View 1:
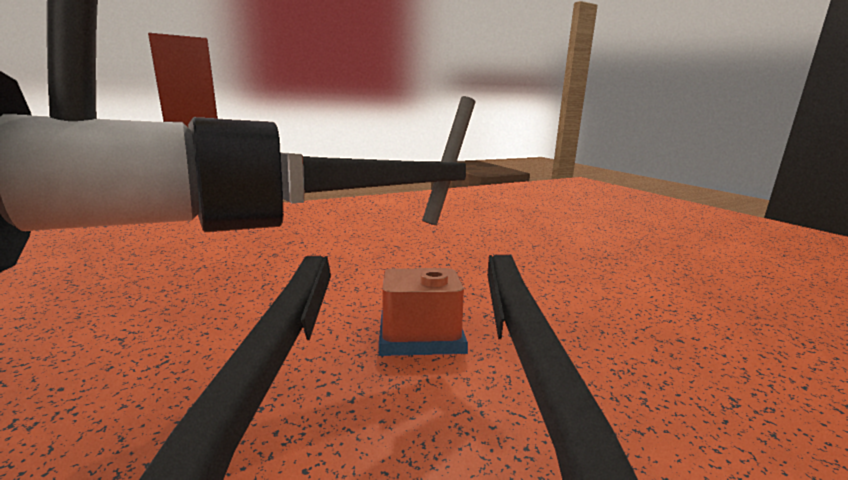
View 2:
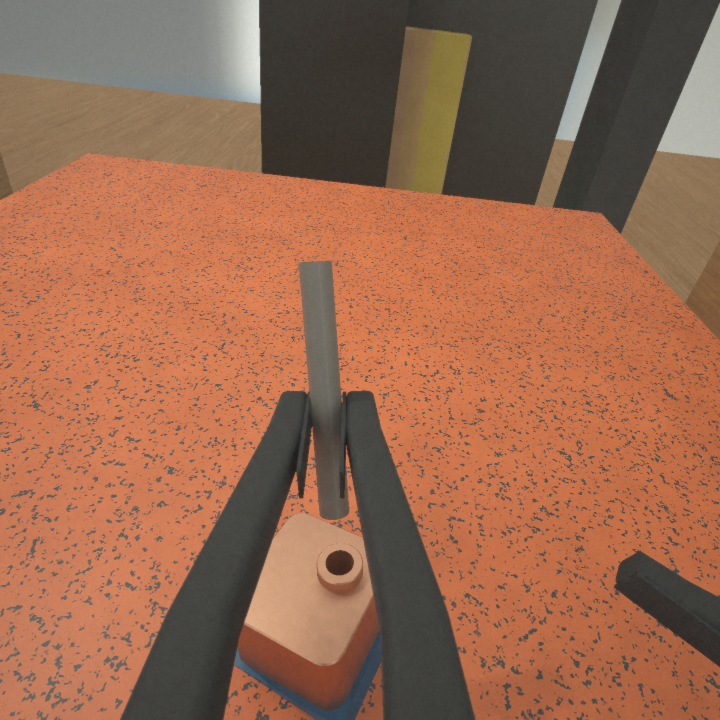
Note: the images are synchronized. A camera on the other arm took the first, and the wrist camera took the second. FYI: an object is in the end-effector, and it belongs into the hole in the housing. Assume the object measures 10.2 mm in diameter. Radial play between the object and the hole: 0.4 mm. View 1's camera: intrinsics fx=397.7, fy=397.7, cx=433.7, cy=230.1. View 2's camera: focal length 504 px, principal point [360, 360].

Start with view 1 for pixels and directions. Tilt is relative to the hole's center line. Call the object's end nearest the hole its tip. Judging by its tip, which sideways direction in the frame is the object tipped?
Left
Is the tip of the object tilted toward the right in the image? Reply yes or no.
no
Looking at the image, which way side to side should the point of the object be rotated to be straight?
Right
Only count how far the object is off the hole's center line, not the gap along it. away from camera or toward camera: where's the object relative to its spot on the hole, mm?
toward camera, 1.8 mm
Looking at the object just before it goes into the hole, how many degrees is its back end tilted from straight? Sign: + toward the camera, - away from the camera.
-14°
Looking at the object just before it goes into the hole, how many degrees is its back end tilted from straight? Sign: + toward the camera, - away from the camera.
-14°
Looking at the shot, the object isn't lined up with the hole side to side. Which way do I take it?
Right
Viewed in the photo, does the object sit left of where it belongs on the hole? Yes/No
Yes
